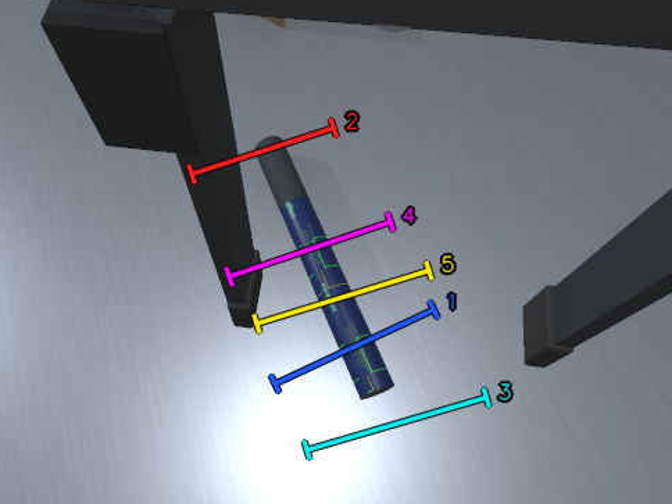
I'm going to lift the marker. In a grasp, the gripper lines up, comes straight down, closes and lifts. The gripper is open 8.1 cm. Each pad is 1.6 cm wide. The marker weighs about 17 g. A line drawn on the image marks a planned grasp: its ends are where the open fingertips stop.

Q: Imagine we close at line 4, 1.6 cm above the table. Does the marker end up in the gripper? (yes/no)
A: no
